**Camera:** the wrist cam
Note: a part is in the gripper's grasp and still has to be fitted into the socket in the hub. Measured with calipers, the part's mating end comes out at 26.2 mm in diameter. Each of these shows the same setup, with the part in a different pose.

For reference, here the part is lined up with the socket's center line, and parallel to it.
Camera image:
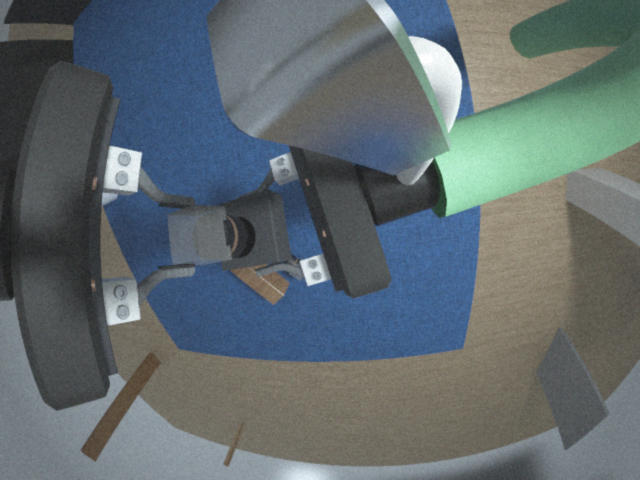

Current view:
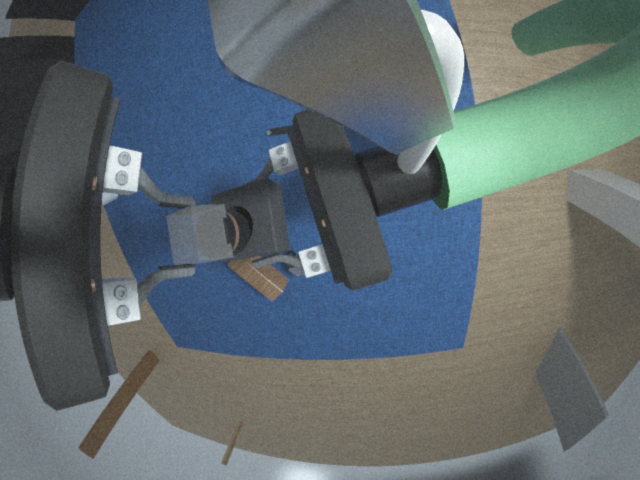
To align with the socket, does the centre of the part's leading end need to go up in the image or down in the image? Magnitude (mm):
3.7 mm up

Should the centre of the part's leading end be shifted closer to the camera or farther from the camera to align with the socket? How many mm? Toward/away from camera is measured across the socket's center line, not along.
2.0 mm farther

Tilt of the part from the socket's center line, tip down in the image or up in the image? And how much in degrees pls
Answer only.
5 deg up

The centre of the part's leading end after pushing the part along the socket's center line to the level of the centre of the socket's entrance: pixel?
[237, 233]

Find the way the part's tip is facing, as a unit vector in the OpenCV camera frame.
[0.32, -0.07, 0.94]

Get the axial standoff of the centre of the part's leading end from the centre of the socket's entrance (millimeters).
4.1

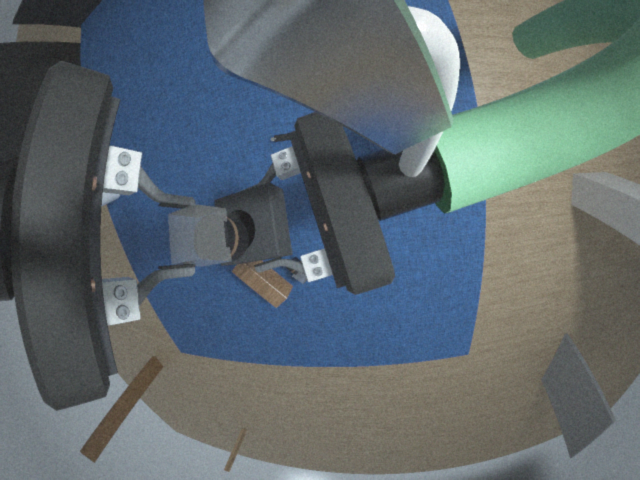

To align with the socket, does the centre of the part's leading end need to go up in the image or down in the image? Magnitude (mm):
5.9 mm up

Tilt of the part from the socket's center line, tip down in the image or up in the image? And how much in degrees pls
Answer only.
1 deg down

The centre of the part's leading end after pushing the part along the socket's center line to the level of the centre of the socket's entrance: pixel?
[236, 240]

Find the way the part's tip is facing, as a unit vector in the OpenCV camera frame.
[0.29, 0.06, 0.96]

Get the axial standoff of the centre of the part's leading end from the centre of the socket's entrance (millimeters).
5.1

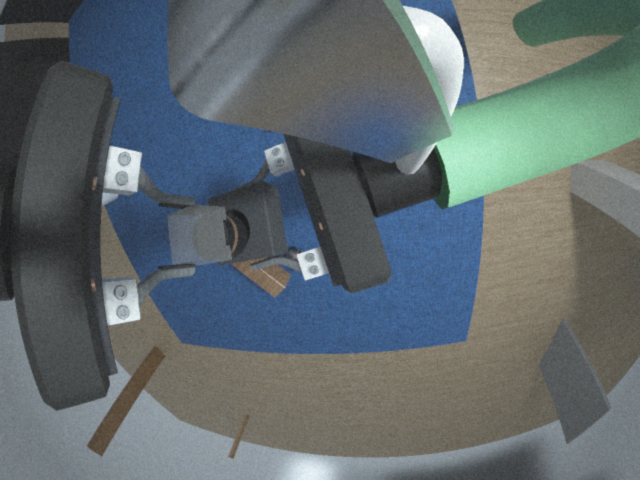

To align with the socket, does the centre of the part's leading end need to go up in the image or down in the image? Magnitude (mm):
3.8 mm up

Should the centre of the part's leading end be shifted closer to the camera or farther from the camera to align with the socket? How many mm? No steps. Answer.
0.4 mm farther

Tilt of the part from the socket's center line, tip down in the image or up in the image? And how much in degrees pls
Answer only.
2 deg down

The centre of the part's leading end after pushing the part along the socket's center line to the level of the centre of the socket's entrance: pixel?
[232, 237]

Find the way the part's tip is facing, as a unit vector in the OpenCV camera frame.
[0.26, 0.00, 0.97]

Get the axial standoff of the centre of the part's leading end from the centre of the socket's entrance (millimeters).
2.3

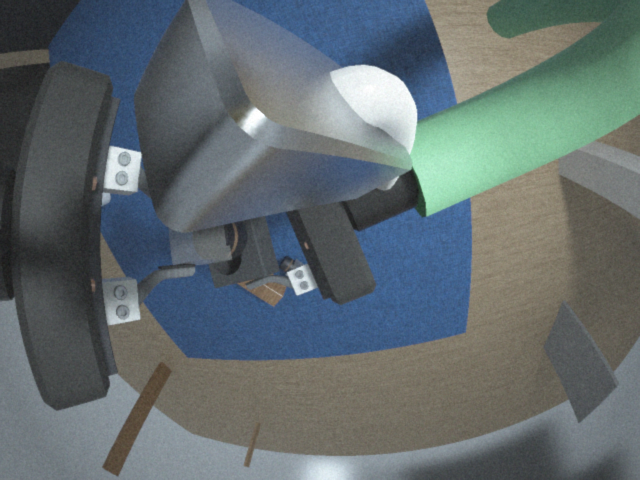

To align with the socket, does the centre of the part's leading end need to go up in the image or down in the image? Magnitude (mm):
11.3 mm down

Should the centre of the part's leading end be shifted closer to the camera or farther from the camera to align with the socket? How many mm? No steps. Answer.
12.3 mm farther

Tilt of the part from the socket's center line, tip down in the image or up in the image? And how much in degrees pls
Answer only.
3 deg down

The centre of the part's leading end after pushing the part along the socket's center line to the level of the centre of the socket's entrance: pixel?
[237, 236]

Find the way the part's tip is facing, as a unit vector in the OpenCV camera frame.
[0.26, 0.00, 0.97]

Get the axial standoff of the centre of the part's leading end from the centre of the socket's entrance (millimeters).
8.4

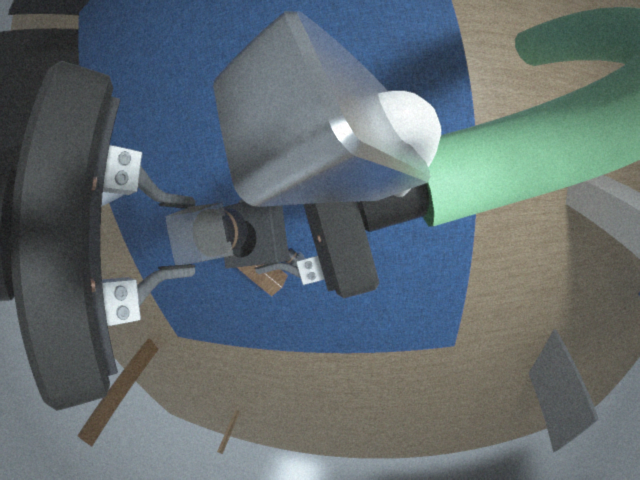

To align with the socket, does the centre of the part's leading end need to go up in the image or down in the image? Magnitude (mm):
5.7 mm down

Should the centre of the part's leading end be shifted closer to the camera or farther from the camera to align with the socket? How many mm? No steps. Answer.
6.7 mm farther

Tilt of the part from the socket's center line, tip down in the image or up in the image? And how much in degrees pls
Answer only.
6 deg up

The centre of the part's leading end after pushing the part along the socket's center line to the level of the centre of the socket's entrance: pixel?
[248, 230]

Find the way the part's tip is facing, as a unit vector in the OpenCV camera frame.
[0.26, -0.12, 0.96]

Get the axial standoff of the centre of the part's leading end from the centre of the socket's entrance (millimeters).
21.2

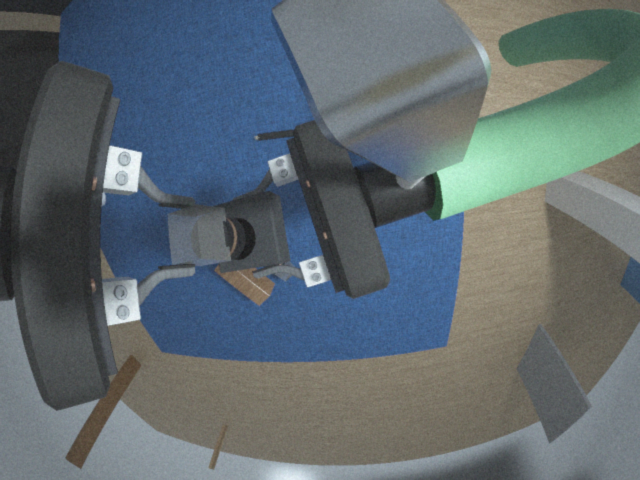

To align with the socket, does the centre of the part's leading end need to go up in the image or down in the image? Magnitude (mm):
0.3 mm up

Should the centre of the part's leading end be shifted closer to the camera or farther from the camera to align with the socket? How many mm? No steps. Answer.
3.1 mm closer

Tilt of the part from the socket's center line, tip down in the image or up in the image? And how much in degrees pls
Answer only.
2 deg down

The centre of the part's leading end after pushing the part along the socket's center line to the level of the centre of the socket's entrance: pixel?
[232, 239]

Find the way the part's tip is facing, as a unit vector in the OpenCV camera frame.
[0.21, 0.04, 0.98]

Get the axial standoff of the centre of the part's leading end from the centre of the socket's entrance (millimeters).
5.3

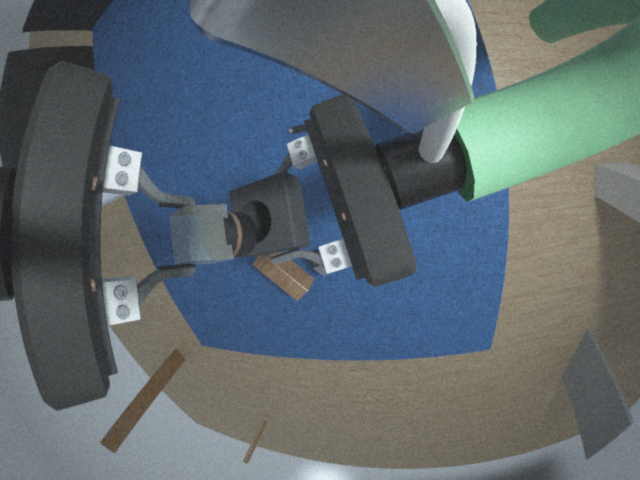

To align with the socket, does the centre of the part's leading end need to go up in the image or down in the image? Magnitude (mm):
7.9 mm up

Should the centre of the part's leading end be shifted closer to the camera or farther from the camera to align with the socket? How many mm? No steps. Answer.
0.6 mm closer

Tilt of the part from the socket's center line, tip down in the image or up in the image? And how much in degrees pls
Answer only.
4 deg up

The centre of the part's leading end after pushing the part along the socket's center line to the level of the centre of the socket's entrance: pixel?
[251, 234]

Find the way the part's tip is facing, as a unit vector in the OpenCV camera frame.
[0.54, -0.05, 0.84]

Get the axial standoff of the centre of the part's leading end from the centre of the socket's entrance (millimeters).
8.7
